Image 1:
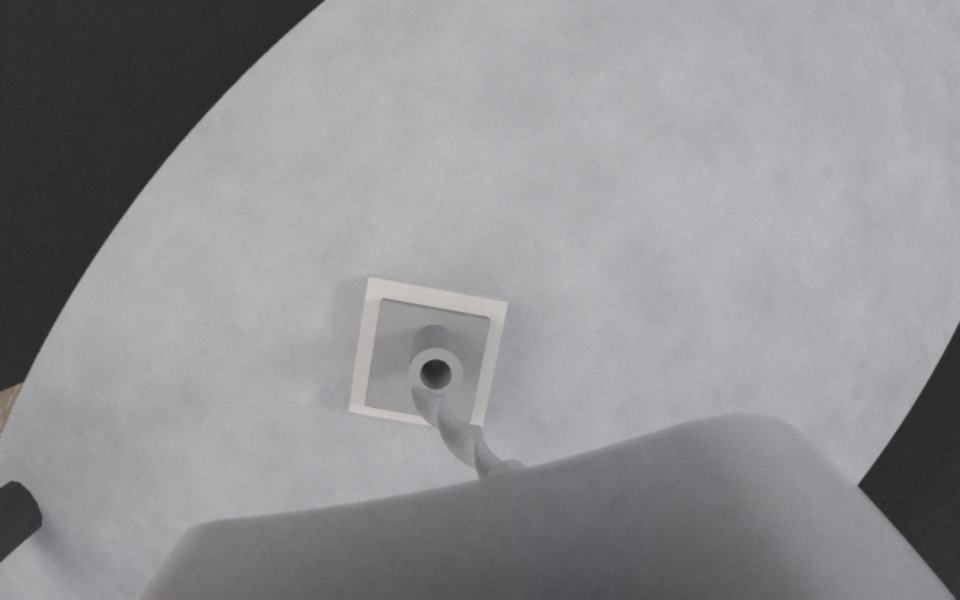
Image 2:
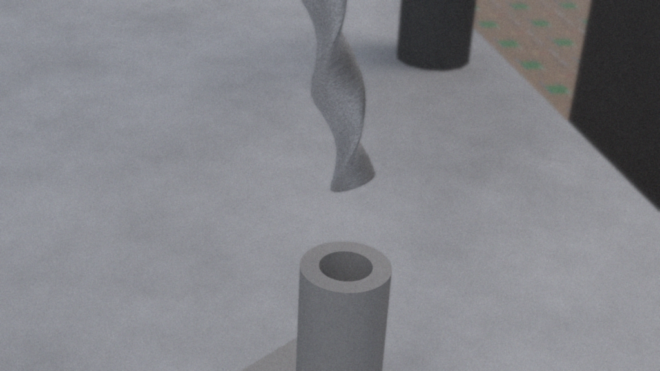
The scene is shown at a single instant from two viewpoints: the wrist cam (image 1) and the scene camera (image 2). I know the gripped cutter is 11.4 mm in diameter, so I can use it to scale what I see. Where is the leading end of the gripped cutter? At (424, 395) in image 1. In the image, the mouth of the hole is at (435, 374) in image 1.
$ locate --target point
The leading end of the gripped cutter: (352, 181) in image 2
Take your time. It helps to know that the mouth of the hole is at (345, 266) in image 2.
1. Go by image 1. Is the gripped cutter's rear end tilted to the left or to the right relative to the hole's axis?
right
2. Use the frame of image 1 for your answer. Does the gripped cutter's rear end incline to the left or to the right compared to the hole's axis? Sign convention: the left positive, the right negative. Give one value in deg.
-17
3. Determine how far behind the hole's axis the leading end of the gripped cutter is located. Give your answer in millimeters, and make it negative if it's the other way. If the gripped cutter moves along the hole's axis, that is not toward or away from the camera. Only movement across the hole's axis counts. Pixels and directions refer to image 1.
2
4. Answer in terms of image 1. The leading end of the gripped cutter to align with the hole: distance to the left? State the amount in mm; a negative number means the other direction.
-4
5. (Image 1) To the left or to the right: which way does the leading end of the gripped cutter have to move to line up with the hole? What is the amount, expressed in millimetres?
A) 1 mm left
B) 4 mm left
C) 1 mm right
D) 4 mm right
D
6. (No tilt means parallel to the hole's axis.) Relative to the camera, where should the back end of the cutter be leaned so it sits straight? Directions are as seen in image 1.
Toward the camera
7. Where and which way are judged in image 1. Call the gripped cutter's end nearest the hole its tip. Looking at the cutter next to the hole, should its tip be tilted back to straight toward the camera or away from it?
Its tip should be tilted back away from the camera.
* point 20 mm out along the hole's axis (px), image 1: (436, 389)
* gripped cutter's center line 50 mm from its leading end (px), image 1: (480, 453)
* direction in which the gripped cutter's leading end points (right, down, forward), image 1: [-0.40, -0.13, 0.91]
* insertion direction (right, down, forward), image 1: [-0.12, -0.11, 0.99]
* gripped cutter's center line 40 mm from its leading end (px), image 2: (328, 32)
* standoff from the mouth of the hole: 20 mm
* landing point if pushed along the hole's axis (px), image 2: (348, 254)
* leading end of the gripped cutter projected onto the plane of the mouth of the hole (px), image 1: (424, 380)
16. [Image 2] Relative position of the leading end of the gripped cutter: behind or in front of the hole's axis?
behind
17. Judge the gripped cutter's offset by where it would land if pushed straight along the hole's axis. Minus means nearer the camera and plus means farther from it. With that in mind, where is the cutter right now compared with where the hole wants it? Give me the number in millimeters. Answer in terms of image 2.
+5 mm
